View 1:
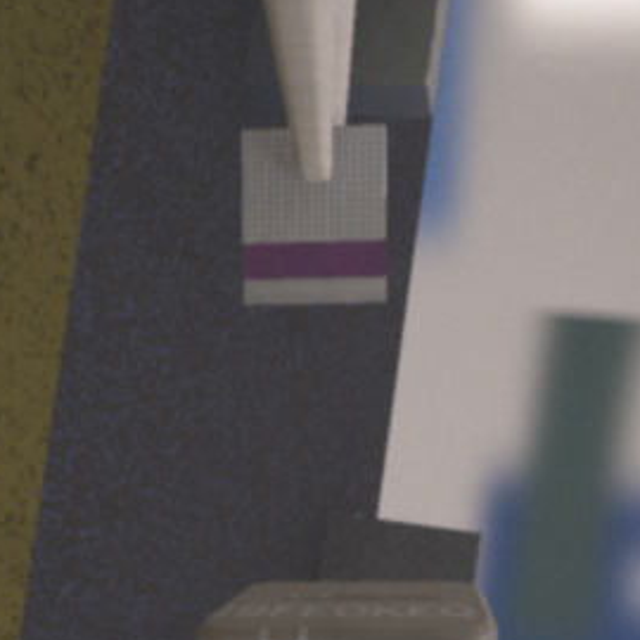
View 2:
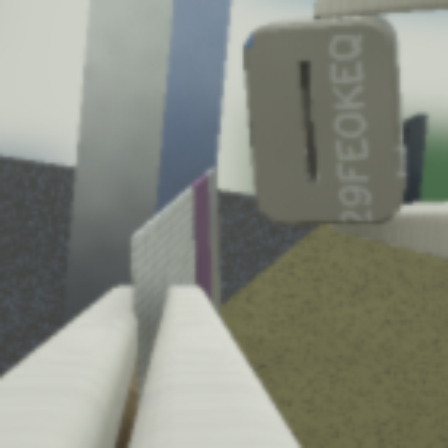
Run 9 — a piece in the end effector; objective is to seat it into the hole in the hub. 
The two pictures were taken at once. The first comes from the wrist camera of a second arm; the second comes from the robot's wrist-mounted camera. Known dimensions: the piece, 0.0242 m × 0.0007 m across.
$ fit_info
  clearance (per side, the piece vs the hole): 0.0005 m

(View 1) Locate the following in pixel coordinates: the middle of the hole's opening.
[361, 597]

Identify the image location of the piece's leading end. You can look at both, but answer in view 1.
[315, 303]

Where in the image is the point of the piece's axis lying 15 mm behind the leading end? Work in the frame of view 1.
[314, 212]

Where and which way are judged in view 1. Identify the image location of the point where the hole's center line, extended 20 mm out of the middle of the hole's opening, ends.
[360, 474]

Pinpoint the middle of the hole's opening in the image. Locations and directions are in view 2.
[308, 123]

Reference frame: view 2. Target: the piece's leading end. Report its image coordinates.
[217, 248]

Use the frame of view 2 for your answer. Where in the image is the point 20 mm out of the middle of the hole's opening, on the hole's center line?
[291, 146]

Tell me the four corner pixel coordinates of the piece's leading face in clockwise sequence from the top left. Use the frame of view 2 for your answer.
[212, 169], [217, 169], [221, 325], [216, 324]

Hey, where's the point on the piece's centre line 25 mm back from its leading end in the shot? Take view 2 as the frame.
[150, 328]

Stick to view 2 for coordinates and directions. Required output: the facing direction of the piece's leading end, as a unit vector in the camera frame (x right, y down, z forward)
[0.26, -0.13, 0.96]

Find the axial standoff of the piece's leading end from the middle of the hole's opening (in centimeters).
4.87 cm

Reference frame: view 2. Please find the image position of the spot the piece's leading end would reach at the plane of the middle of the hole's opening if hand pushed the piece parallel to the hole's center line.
[280, 162]

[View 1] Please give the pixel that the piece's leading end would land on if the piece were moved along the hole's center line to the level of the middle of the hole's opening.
[319, 588]

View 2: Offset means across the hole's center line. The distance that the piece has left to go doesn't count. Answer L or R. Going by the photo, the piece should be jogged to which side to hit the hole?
R

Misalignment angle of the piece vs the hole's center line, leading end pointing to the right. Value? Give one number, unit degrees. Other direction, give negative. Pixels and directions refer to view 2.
2

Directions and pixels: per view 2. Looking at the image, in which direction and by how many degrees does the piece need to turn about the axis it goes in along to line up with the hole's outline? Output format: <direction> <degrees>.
counterclockwise 4

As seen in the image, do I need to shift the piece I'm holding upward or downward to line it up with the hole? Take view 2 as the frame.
upward

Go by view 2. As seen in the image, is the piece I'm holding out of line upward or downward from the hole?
downward
